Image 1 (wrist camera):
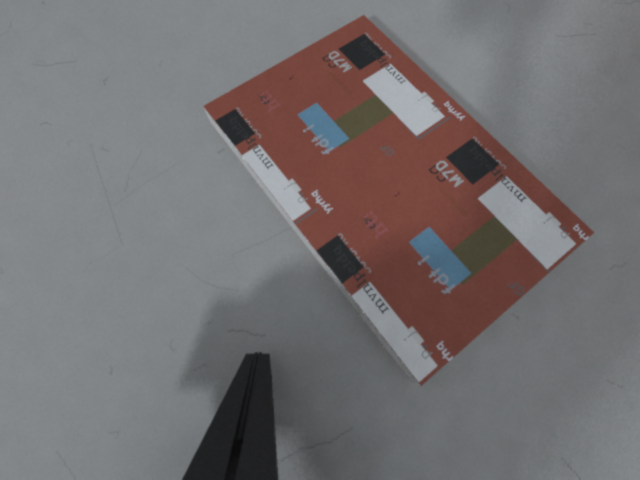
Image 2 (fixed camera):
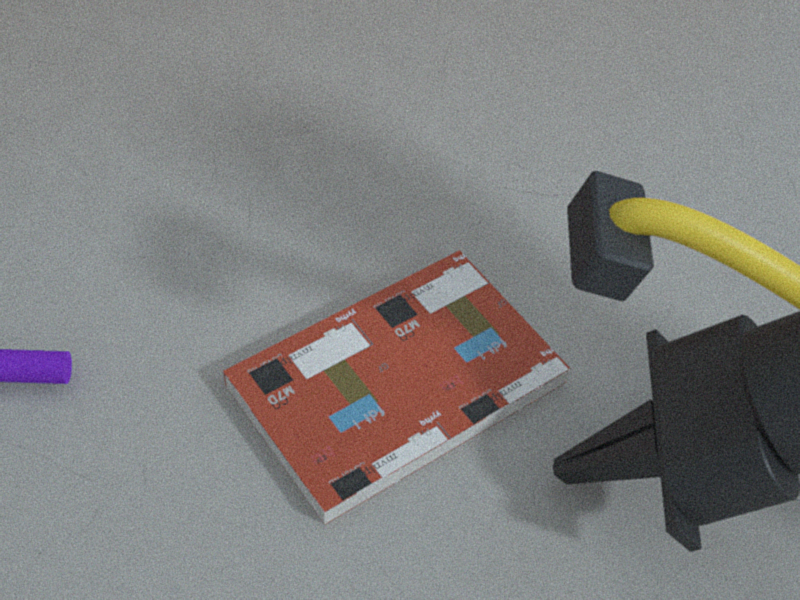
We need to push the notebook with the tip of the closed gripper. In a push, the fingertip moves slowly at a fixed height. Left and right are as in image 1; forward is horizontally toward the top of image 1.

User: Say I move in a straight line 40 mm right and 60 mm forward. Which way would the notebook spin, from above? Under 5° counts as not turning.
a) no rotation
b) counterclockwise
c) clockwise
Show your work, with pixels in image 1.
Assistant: The push goes from (259, 361) to (363, 208).
In image 1, it goes mostly up.
The center of mass is at (384, 172).
The push's line passes through the center of mass.
Pushing up, through the center of mass, slides it with almost no turn.
Answer: a

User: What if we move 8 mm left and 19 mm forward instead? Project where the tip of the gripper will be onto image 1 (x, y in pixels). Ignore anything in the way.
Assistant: (240, 307)

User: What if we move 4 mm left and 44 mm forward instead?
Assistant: (256, 244)
